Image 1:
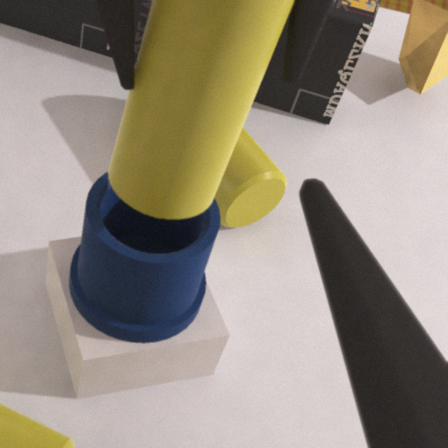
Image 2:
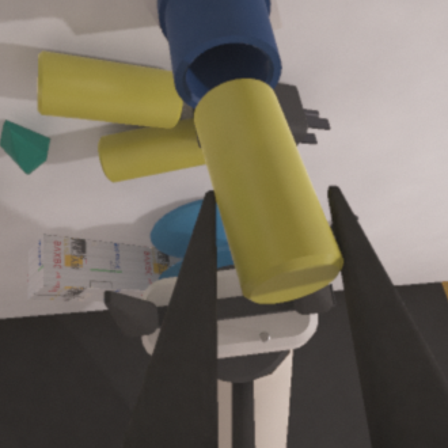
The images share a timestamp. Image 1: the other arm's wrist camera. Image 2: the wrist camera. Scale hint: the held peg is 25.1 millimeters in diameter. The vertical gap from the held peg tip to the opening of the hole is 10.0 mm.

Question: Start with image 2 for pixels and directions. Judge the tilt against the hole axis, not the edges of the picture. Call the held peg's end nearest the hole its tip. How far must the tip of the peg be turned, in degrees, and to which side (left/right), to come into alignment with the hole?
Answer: 6 degrees, right
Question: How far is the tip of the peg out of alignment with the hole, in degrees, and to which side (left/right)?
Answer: 6 degrees, left
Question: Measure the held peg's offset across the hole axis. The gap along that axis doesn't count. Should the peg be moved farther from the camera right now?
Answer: No
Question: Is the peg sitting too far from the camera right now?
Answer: Yes
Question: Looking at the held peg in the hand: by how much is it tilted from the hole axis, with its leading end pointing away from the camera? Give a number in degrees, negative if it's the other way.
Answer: 4
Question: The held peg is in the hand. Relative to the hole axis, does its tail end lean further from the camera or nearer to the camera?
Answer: nearer
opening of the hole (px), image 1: [152, 209]
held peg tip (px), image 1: [159, 186]
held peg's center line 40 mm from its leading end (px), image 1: [209, 35]
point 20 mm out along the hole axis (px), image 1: [166, 151]
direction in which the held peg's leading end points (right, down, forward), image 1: [-0.12, 0.69, 0.72]
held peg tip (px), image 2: [234, 107]
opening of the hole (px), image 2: [228, 78]
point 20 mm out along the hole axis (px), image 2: [239, 132]
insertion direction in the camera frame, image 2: [-0.16, -0.90, 0.41]
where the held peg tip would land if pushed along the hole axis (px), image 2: [228, 81]
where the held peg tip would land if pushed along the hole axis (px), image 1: [153, 214]
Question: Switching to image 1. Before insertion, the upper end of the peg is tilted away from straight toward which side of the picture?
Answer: Right
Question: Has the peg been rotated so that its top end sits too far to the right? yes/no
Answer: yes
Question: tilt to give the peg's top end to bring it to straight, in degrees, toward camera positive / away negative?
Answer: +6°
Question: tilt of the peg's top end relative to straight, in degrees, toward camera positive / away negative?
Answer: -6°
